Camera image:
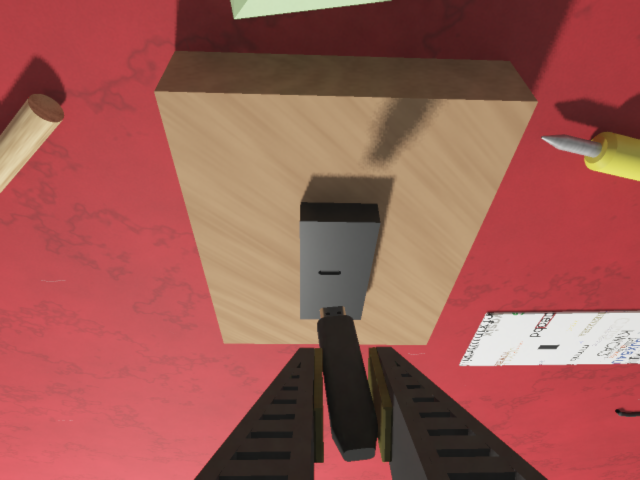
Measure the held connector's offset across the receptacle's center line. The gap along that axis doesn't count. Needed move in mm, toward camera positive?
-6.2 mm

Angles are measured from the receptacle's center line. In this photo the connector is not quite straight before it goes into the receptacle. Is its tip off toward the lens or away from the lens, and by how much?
Away from the lens, 13°

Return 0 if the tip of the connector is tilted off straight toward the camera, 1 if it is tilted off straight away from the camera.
1

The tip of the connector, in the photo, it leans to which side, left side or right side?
left

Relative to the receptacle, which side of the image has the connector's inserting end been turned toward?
Left
